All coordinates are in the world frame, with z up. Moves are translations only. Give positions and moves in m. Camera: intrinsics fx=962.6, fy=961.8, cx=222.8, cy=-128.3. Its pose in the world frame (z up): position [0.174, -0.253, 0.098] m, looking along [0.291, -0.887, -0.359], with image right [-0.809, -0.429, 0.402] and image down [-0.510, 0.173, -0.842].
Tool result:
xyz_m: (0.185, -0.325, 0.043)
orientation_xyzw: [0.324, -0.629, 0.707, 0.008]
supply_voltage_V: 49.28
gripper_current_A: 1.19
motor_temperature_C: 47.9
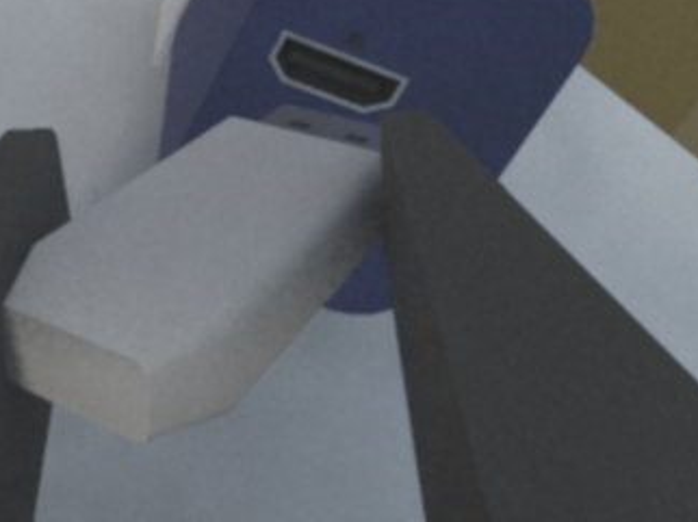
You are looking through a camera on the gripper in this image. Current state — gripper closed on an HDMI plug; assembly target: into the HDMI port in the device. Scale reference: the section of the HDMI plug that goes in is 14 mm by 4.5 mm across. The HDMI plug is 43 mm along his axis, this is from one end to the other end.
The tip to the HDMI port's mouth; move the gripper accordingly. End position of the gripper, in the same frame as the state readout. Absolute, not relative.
(0.190, -0.335, 0.043)
